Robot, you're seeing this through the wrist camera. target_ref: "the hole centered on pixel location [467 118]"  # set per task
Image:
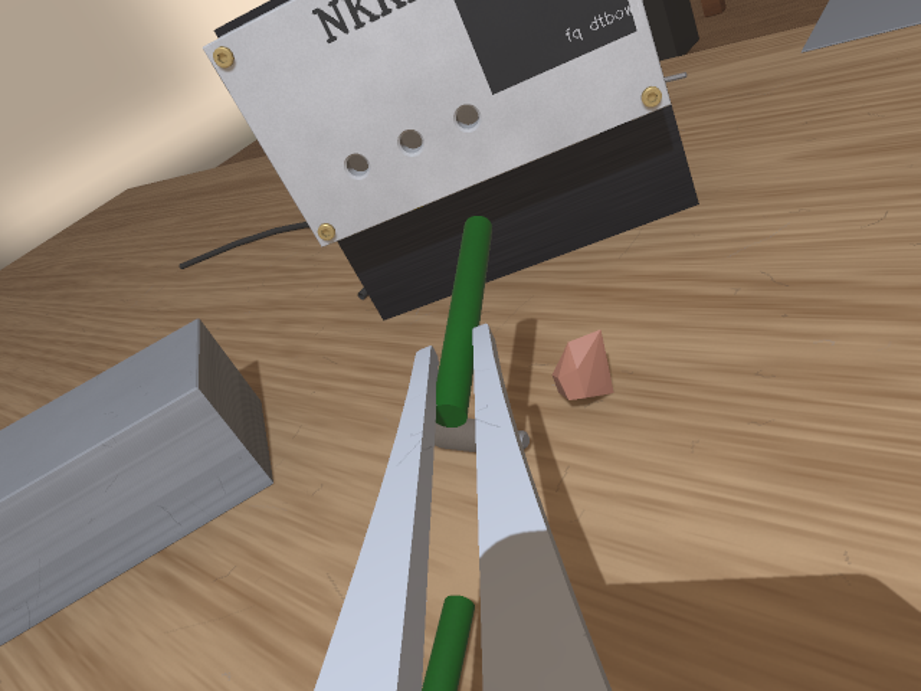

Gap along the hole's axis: 72.6 mm
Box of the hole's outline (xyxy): [455, 106, 478, 129]
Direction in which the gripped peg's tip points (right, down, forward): [0.11, -0.71, 0.69]
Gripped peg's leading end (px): (478, 227)
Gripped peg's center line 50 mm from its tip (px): (457, 363)
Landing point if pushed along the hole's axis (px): (483, 142)
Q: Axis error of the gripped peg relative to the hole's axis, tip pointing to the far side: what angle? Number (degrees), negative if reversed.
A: -12.5
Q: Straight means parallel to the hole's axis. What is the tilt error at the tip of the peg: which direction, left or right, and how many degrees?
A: Right, 2.8°
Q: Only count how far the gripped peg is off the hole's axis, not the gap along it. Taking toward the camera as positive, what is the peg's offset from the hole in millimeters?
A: -7.8 mm
